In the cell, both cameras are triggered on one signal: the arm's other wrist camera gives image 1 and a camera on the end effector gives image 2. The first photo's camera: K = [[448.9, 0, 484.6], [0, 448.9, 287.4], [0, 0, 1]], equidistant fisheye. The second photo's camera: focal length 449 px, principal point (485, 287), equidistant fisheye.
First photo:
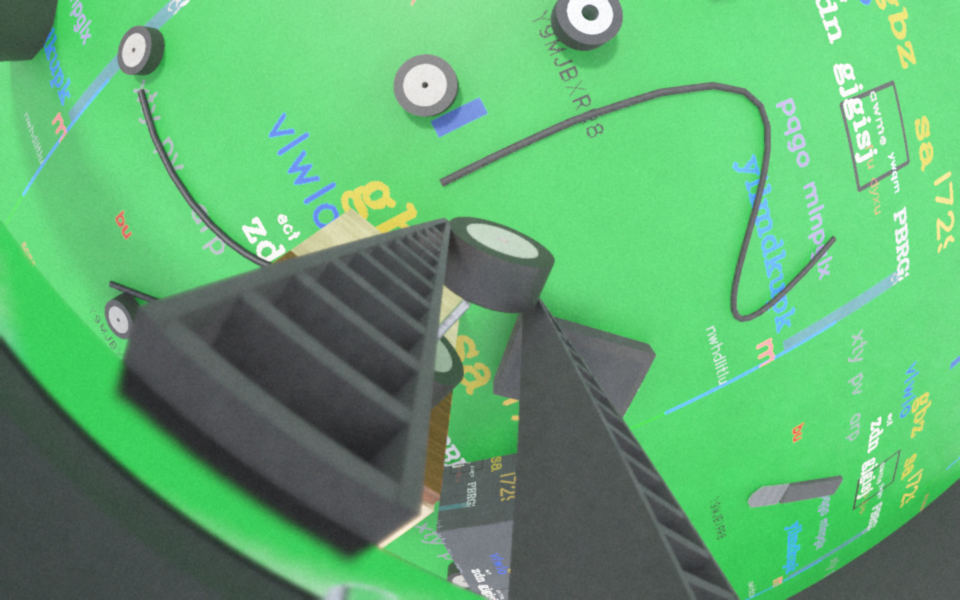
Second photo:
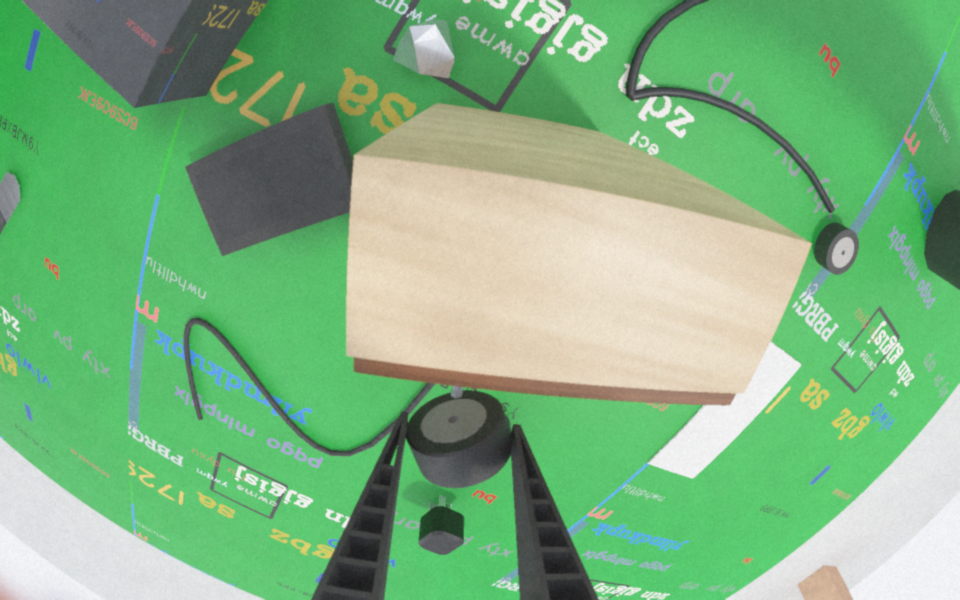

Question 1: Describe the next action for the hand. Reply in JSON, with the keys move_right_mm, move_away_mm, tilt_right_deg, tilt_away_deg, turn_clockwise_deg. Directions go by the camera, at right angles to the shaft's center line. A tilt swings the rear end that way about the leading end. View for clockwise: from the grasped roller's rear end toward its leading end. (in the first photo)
{"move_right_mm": -0.4, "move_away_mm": 2.3, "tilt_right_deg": 20, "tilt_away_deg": 9, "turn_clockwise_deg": 0}
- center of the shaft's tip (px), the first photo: (468, 300)
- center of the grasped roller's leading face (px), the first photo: (485, 284)
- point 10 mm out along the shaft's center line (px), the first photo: (490, 277)
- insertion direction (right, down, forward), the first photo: [-0.66, 0.70, 0.27]
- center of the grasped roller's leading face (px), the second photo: (453, 419)
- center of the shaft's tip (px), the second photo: (456, 395)
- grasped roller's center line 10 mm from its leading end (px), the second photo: (461, 442)
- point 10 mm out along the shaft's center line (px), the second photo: (452, 418)
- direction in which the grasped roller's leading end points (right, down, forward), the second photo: [-0.22, -0.90, -0.38]
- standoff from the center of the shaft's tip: 8.1 mm
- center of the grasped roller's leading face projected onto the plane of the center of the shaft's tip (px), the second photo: (456, 400)
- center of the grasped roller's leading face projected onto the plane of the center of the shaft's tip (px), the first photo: (467, 303)
